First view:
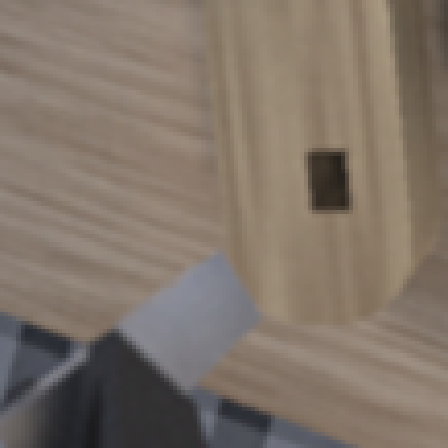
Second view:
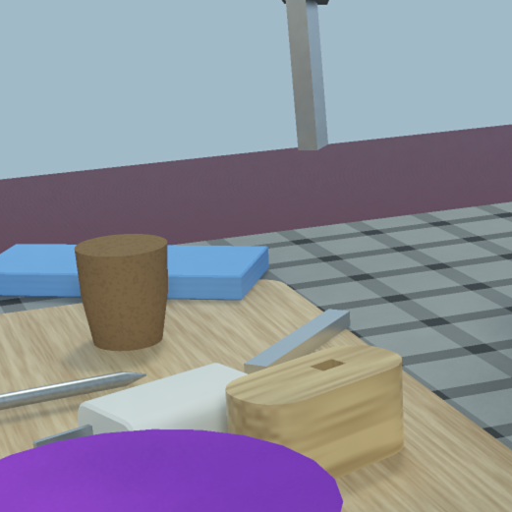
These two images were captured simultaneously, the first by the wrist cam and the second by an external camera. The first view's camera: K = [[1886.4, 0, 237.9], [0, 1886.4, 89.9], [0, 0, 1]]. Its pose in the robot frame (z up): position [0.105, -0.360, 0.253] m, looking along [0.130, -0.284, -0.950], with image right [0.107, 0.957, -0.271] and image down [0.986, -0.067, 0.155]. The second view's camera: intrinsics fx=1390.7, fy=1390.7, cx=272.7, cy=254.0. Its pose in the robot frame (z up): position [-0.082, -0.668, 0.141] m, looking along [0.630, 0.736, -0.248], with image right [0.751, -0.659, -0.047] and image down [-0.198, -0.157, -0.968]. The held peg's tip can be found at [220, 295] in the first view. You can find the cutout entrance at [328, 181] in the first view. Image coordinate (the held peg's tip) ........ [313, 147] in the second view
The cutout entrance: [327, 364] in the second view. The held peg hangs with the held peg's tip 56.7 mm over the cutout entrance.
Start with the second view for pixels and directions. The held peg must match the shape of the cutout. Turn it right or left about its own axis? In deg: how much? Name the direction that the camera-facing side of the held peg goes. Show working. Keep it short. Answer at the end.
Across its tip, its midline runs from [303, 147] to [323, 147]
Matched to the cutout, that would run from [306, 146] to [320, 148]
So it's rolled about 27° right
So: 27 degrees left

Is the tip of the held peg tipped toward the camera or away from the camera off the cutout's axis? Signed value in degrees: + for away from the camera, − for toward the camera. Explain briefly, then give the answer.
If it were straight, the held peg would be seen about 80° from end-on
It's seen about 80° from end-on
Its tail end leans 80 - 80 = 0°
So: 0

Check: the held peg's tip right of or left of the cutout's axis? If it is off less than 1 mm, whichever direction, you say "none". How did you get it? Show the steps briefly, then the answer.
Tip at [313, 147], cutout at [327, 364]
Gap along the axis ≈ 56.7 mm
Pushed straight in, it lands at [321, 363]
Its miss has a component of 5.7 px left
Scale that way ≈ 3.87 px/mm
Offset = 5.7 / 3.87 = 1.5 mm
So: left

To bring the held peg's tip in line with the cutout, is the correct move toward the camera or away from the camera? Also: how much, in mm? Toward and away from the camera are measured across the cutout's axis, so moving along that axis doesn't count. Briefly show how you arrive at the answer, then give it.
The second view: tip at [313, 147], cutout at [327, 364]
The first view: tip at [220, 295], cutout at [328, 181]
Let g be the gap along the axis, d the offset away from the second view's camera, and s the offset to the right in the second view
s ≈ -1.5 mm
In the second view it looks 54.2 mm out along the axis: 0.95 g + 0.33 d = 54.2
In the first view it looks 1.3 mm across the axis (down is positive): 0.98 d + 0.18 s = 1.3
Solving: g = 56.5 mm, d = 1.6 mm
So: 1.6 mm toward

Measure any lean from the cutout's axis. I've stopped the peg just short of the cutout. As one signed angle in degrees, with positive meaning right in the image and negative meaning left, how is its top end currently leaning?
-2°
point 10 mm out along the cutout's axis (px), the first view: [310, 197]
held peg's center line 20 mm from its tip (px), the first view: [162, 347]
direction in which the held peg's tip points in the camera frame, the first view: [0.25, -0.12, 0.96]
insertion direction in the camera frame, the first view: [0.27, -0.16, 0.95]
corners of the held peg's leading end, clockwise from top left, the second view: [298, 150], [309, 144], [328, 144], [317, 150]
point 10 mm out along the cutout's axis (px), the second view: [326, 327]
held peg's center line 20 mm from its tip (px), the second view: [306, 67]
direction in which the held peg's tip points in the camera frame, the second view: [0.09, 0.97, 0.25]
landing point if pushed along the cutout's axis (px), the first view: [345, 180]

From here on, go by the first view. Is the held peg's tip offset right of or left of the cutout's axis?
right

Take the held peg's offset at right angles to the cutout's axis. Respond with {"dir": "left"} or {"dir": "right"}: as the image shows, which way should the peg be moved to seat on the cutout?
{"dir": "left"}
